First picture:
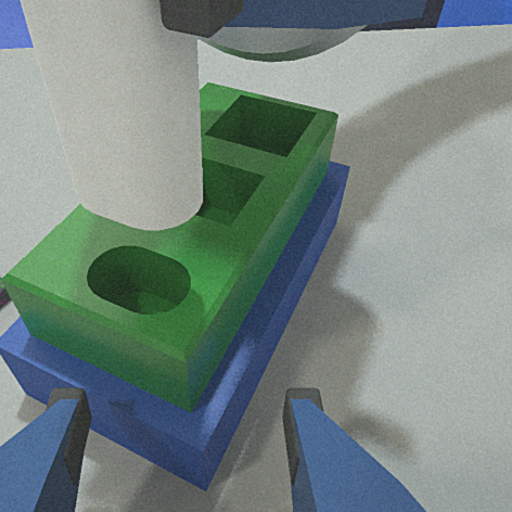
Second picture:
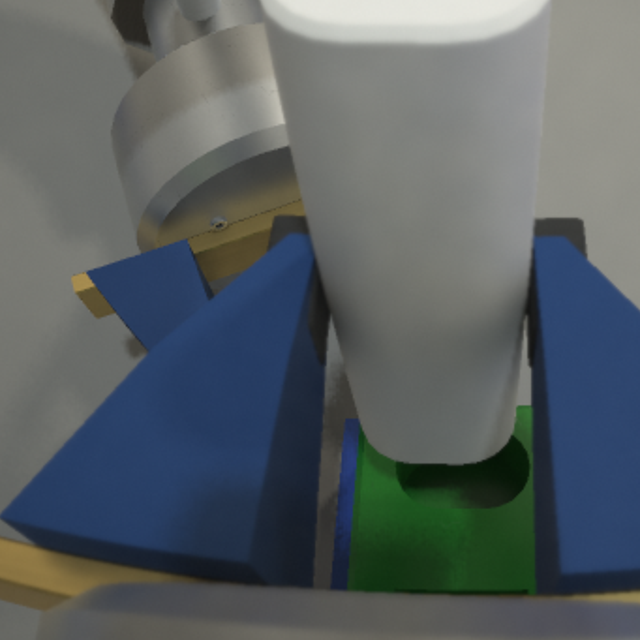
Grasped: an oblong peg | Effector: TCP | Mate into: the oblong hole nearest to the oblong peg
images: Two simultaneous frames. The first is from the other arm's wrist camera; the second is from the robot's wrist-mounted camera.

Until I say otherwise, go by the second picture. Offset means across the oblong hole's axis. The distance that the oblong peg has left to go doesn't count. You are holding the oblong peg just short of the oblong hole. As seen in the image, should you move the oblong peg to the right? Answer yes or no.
Yes
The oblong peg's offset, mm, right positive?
-4 mm
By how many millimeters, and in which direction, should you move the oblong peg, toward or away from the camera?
1 mm away from the camera
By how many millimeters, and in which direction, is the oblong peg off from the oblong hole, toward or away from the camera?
1 mm toward the camera
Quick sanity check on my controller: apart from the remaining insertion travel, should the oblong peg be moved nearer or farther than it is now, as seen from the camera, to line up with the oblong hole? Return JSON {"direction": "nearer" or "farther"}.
{"direction": "farther"}
